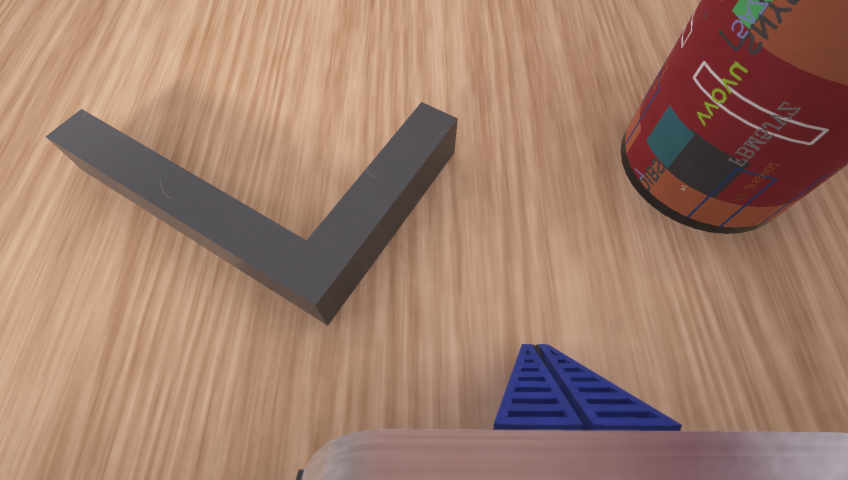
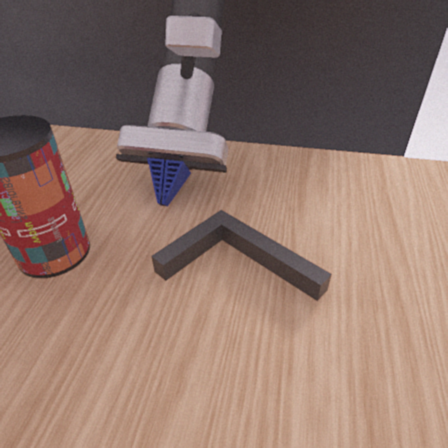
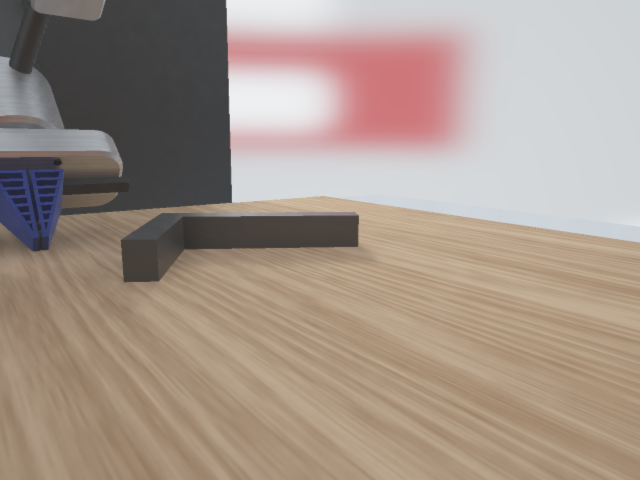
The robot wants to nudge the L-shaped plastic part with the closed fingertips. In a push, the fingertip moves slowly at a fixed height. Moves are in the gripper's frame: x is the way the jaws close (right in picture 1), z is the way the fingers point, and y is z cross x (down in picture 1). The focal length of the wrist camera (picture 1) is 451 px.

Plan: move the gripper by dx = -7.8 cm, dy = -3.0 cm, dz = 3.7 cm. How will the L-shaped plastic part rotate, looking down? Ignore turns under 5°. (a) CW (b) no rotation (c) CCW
b
